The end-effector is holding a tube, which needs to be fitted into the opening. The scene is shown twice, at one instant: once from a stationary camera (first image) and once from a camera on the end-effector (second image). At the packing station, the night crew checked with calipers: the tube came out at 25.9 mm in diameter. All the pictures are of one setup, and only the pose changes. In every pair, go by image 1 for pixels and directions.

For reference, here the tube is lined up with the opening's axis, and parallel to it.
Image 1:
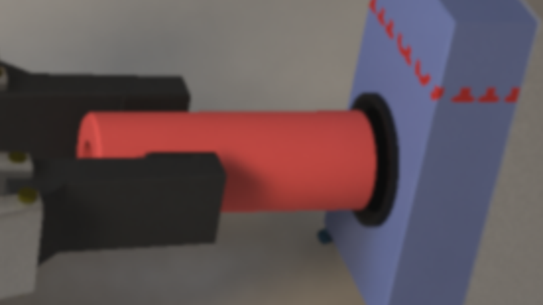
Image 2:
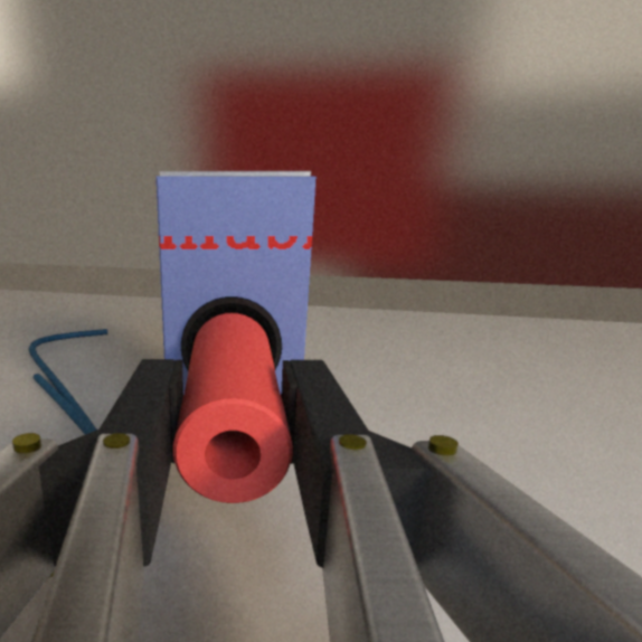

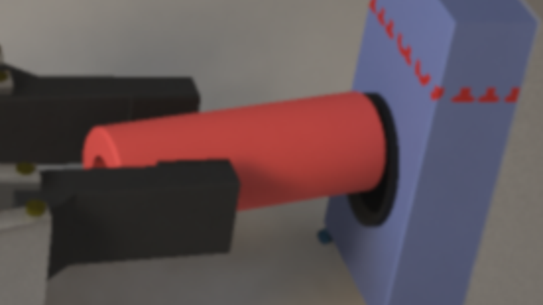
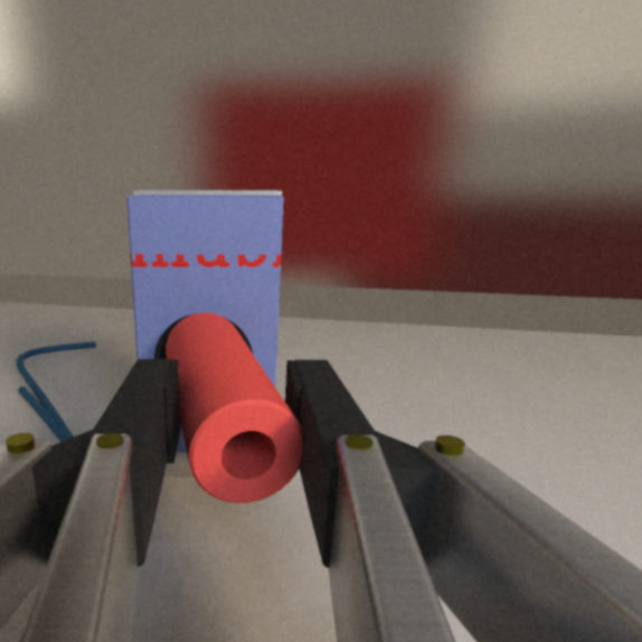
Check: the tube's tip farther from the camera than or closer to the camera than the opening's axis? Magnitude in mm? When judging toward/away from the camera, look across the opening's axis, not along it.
Closer, 3.7 mm
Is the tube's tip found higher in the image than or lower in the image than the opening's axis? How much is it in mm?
Higher, 5.1 mm
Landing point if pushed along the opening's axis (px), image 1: (370, 140)

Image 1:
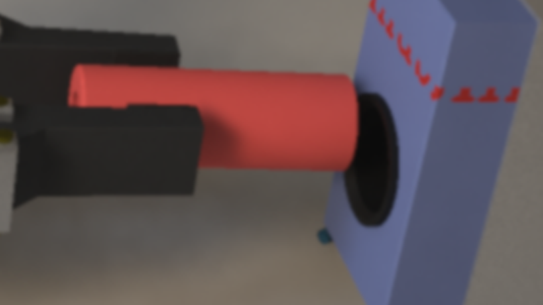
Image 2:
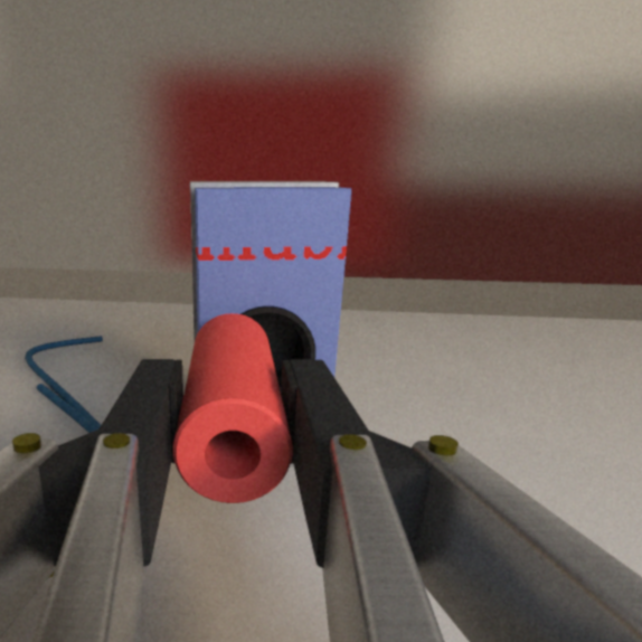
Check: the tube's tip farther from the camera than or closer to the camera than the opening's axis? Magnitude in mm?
Farther, 8.7 mm
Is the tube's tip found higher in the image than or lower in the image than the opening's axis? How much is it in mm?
Higher, 9.9 mm
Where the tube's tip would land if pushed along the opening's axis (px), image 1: (353, 122)

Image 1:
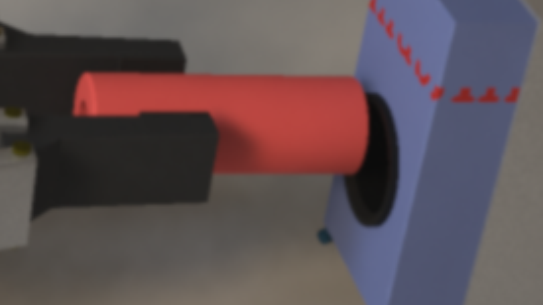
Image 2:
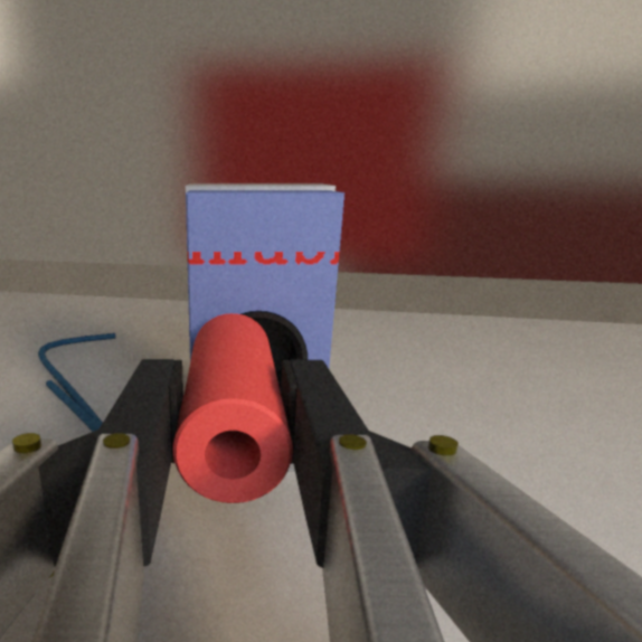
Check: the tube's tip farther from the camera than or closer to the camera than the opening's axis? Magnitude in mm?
Farther, 5.2 mm
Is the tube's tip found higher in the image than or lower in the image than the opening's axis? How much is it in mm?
Higher, 9.1 mm
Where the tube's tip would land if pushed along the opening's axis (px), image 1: (358, 125)
